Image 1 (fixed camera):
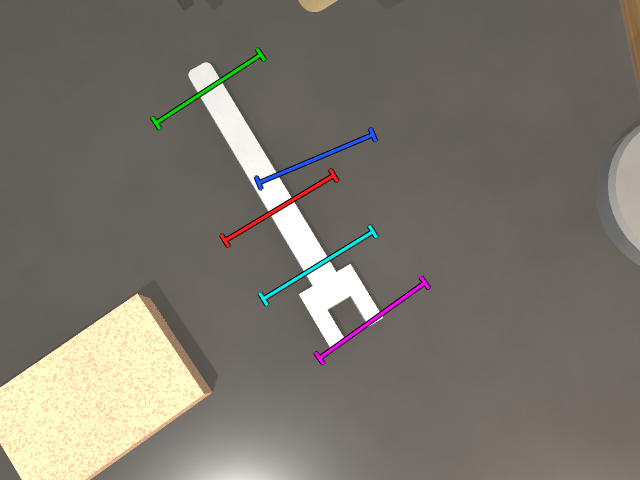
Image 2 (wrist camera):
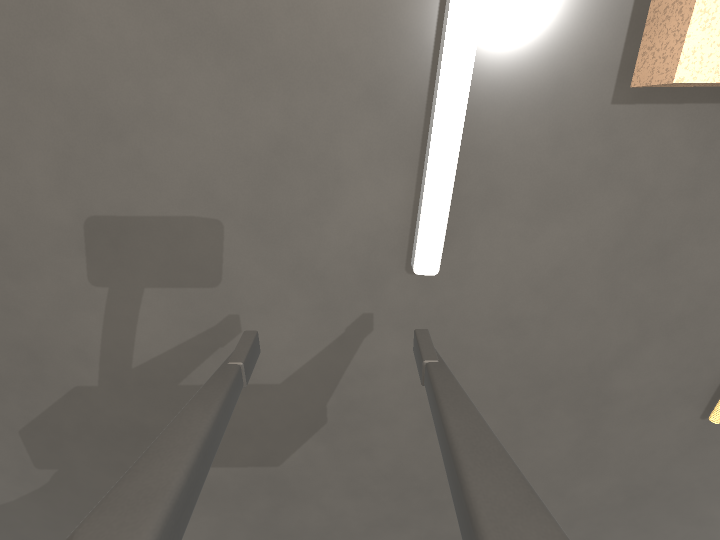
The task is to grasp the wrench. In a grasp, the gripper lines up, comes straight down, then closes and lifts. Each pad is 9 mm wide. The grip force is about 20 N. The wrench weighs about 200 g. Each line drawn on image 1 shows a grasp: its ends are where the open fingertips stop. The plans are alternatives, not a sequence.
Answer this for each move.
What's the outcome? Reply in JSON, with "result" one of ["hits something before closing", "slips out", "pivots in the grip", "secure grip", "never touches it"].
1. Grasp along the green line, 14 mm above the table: {"result": "never touches it"}
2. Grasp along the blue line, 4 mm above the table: {"result": "hits something before closing"}
